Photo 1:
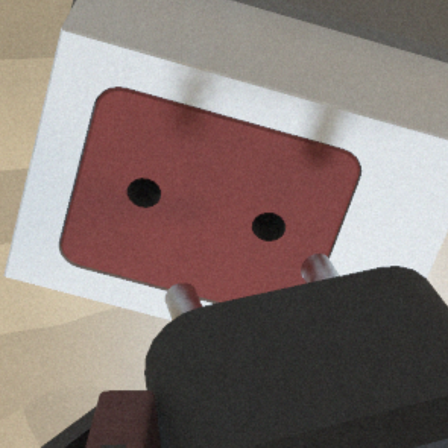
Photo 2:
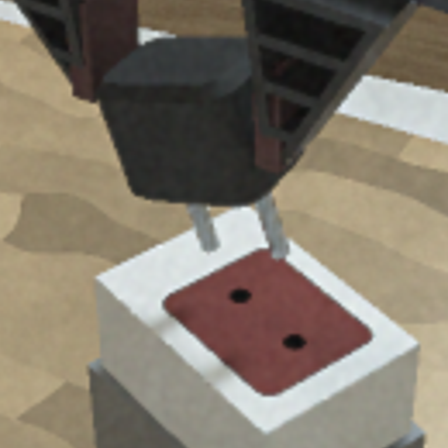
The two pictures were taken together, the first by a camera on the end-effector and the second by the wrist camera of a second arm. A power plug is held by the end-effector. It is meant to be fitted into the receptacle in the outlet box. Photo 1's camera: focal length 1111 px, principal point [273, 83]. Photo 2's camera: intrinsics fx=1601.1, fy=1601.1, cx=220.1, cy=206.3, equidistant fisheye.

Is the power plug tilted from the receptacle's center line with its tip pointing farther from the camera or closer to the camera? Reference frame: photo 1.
Farther
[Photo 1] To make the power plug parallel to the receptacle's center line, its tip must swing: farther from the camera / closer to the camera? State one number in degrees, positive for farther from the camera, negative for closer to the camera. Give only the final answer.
-4
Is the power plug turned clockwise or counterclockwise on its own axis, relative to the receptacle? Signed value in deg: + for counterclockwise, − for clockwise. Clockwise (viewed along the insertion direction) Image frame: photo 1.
19
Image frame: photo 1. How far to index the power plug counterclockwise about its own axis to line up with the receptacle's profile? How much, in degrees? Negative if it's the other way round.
-19
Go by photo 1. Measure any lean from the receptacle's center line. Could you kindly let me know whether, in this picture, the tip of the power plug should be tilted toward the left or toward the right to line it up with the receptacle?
The tip should be tilted toward the right.
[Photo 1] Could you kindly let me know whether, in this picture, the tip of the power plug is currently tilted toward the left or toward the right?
The tip is tilted toward the left.
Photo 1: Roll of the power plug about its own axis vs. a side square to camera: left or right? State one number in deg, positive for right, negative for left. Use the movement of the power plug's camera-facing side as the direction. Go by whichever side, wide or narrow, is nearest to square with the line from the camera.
19
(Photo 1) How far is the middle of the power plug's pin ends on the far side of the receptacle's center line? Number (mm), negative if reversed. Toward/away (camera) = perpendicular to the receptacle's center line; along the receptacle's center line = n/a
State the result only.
1.1
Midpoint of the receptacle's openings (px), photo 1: [206, 210]
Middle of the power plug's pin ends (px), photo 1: [248, 279]
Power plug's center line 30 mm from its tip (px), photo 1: [321, 424]
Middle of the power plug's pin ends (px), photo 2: [246, 251]
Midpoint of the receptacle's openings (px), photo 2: [266, 318]
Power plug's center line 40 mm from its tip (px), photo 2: [190, 89]
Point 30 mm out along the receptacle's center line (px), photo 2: [267, 212]
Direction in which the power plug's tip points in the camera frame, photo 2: [0.29, 0.84, 0.46]
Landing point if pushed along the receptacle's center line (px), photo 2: [246, 301]
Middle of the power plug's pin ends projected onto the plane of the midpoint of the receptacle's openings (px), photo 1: [253, 222]
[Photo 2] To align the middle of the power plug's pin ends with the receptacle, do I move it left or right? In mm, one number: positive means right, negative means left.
4.5
